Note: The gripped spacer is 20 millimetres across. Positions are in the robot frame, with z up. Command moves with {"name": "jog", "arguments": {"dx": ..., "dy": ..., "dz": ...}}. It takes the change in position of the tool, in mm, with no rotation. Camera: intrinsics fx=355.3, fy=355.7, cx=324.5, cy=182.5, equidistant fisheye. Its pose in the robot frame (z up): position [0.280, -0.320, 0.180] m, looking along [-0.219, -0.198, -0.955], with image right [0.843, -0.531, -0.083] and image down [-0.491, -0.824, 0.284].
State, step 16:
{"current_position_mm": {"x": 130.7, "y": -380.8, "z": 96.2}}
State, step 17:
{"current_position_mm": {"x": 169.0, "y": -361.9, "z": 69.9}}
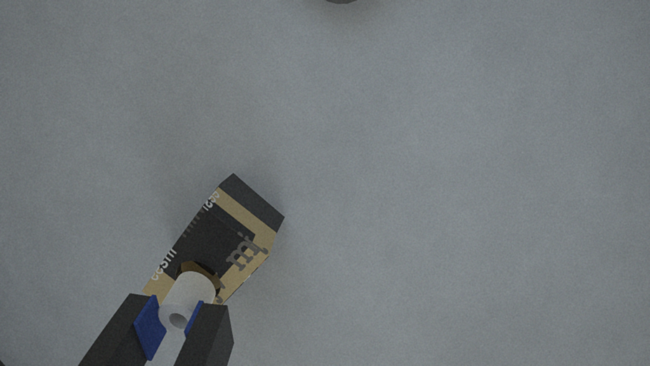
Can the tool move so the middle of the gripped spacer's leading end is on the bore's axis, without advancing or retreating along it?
{"name": "jog", "arguments": {"dx": -0.4, "dy": 0.8, "dz": 0.1}}
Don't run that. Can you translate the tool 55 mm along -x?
{"name": "jog", "arguments": {"dx": -55.0, "dy": 0.0, "dz": 0.0}}
